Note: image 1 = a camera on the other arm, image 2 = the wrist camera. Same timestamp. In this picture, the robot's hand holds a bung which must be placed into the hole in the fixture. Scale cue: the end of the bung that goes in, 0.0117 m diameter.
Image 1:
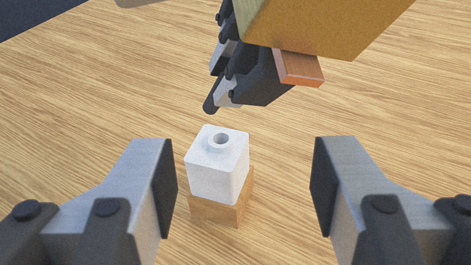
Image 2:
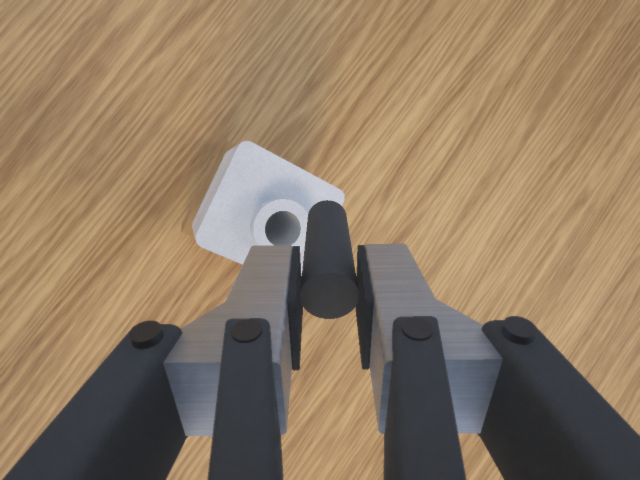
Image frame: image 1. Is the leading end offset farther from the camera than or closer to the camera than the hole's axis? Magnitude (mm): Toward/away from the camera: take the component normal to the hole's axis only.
6.8 mm farther
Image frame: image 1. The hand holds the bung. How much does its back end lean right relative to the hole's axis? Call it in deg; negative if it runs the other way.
23
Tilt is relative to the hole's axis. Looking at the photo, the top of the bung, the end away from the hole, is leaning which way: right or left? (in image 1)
right
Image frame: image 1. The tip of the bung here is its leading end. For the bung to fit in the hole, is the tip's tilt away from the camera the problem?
Yes
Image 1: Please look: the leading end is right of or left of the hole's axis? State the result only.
left
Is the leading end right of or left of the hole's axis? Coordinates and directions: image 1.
left
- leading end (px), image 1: (209, 108)
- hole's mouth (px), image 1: (221, 138)
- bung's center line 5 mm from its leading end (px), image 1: (211, 104)
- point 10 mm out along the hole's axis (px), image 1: (220, 128)
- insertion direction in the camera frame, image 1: [0.04, 0.71, 0.70]
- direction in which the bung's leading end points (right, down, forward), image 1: [-0.39, 0.47, 0.79]
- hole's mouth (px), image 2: (283, 229)
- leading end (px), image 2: (327, 217)
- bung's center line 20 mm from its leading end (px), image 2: (328, 257)
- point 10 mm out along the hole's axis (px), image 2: (290, 232)
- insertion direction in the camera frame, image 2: [-0.32, -0.13, 0.94]
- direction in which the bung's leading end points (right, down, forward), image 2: [0.00, -0.52, 0.86]
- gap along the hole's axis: 24.8 mm
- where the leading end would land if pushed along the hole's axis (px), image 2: (302, 211)
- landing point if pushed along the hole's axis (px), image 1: (212, 133)
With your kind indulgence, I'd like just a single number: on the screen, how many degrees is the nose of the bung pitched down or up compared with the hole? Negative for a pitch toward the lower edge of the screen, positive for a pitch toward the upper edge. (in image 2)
+28°
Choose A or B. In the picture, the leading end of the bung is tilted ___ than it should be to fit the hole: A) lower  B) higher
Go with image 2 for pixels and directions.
B
